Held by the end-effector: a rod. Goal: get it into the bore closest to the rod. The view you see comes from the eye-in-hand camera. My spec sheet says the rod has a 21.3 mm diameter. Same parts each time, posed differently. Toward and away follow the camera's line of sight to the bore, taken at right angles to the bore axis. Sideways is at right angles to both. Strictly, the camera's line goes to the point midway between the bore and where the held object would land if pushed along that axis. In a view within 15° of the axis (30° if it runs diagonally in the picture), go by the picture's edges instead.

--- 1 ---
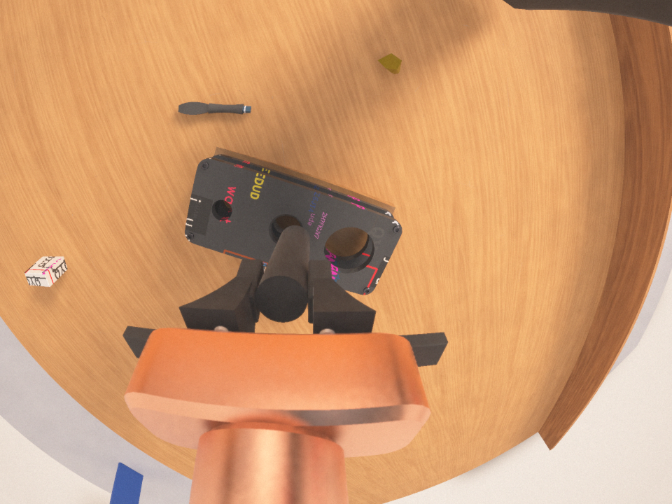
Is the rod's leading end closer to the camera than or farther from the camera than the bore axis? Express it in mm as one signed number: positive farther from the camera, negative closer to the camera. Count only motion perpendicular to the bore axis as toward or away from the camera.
+5.0

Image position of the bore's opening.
(286, 230)

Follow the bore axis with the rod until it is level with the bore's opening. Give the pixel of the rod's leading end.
(295, 239)

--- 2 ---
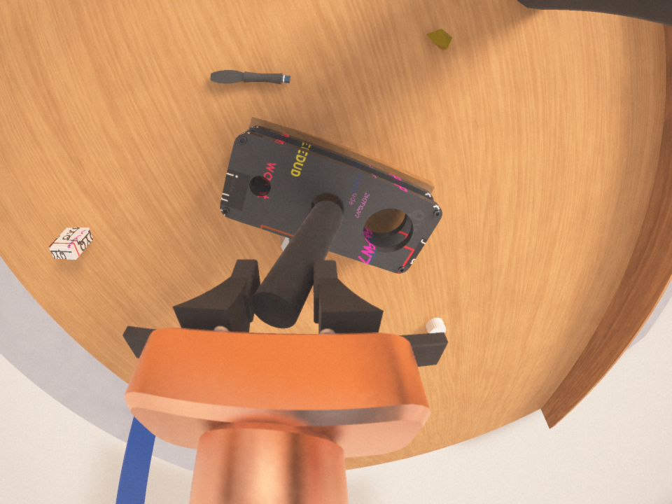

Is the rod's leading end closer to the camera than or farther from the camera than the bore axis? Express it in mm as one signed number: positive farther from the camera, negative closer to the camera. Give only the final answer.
+1.6

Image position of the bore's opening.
(326, 208)

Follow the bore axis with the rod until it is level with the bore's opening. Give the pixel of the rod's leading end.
(327, 211)

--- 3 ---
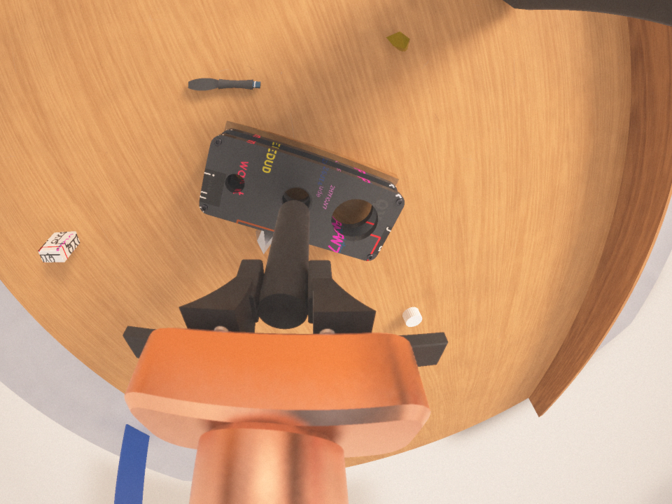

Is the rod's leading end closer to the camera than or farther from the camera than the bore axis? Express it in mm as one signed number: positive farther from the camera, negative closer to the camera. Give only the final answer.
0.0

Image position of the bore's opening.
(295, 201)

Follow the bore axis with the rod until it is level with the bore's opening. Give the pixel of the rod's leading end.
(295, 201)

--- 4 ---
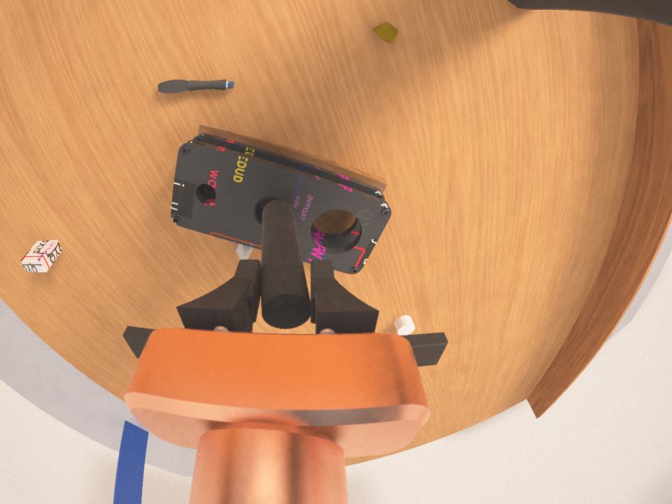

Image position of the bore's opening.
(271, 212)

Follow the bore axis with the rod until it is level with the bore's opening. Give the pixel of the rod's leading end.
(278, 212)

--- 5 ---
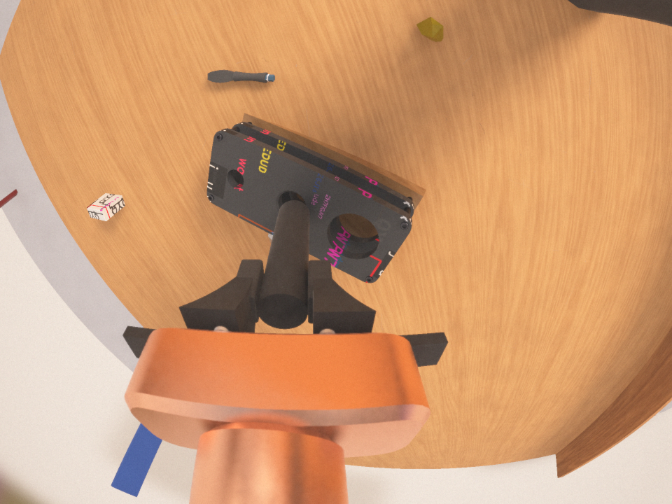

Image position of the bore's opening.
(291, 206)

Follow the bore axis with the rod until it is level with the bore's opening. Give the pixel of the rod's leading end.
(298, 210)

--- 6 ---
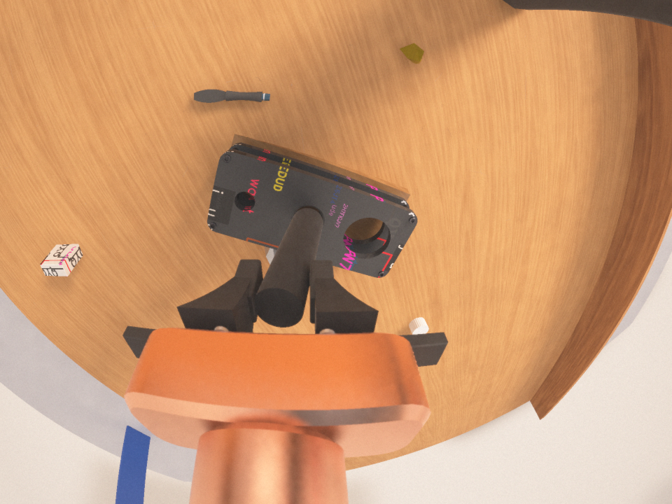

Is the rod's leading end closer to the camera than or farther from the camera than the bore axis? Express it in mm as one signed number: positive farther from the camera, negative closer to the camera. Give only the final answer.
-4.3

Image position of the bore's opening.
(307, 220)

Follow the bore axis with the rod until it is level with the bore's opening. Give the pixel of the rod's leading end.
(308, 215)

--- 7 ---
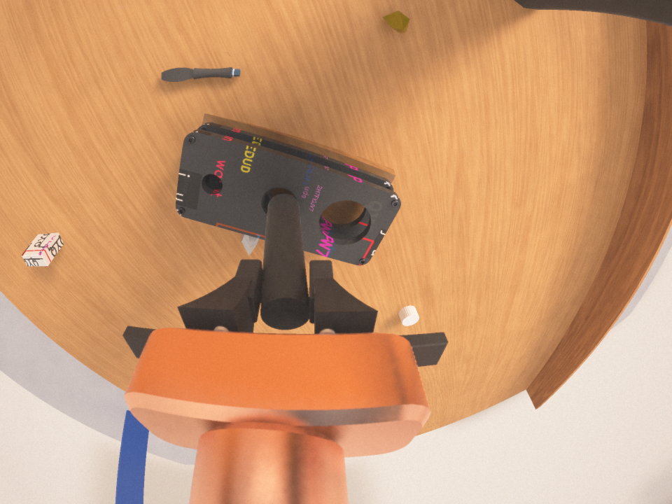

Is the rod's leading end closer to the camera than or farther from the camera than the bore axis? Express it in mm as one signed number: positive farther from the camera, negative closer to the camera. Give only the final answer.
+1.7

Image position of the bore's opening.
(279, 203)

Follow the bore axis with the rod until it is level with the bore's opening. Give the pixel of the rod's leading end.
(283, 207)

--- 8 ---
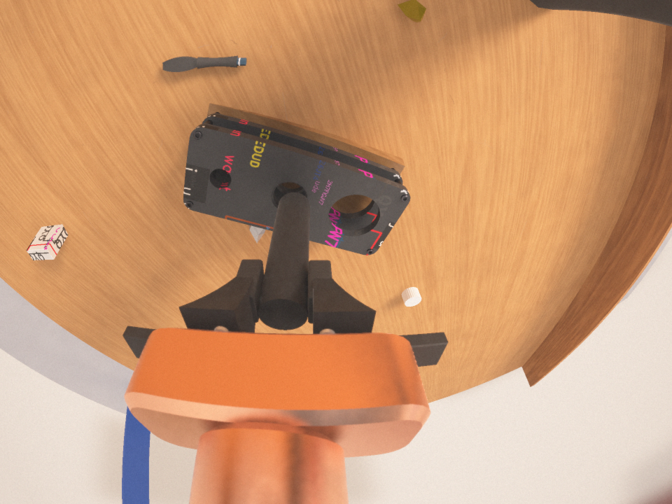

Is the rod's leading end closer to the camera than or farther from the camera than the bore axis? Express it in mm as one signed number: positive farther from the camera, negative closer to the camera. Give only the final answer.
+4.6

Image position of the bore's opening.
(289, 197)

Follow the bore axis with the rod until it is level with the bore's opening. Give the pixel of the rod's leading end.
(294, 203)
